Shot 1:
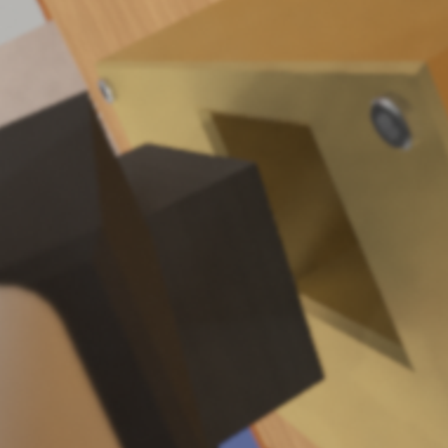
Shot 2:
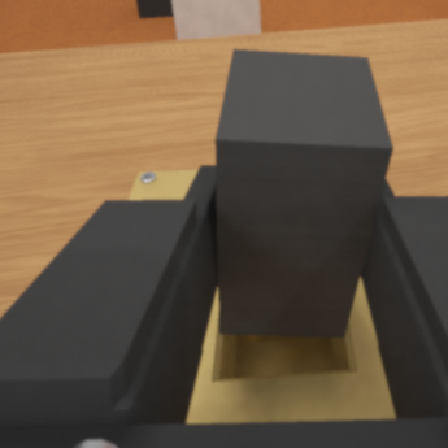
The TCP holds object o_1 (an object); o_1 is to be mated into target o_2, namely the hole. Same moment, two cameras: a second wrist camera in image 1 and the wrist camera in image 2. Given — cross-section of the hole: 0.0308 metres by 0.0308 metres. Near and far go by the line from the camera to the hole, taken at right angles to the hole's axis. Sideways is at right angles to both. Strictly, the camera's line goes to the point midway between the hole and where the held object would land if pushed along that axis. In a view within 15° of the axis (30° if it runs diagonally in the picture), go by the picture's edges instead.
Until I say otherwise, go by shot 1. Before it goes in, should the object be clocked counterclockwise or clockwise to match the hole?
counterclockwise
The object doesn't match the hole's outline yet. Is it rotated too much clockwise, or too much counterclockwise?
It's rotated too much clockwise.
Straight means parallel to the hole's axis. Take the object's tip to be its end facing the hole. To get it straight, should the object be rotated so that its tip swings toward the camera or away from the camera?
Toward the camera
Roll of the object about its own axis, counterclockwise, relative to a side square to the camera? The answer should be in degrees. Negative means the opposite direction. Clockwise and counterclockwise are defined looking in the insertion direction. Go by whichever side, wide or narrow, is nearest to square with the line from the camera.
-24.4
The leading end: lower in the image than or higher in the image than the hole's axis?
higher
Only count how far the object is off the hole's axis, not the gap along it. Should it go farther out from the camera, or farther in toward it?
Farther in toward the camera, 2.4 mm.
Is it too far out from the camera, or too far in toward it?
Too far out from the camera, 2.4 mm.
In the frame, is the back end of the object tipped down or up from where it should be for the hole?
up
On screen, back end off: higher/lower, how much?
Higher, 2.1°
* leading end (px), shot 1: (229, 247)
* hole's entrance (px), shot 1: (290, 223)
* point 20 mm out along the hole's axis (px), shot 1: (166, 296)
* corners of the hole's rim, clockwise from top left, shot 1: (200, 116), (306, 132), (403, 358), (279, 291)
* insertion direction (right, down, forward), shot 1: [0.87, -0.44, 0.23]
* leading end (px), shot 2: (282, 279)
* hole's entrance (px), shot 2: (282, 311)
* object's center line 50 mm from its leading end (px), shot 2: (298, 130)
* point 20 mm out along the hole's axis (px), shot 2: (280, 256)
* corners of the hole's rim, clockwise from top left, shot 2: (228, 266), (333, 260), (350, 366), (218, 375)
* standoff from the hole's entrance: 8.5 mm
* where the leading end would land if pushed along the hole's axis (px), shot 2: (283, 301)
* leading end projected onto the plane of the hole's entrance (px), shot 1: (280, 218)
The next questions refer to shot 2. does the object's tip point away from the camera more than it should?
yes
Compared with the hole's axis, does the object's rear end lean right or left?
right
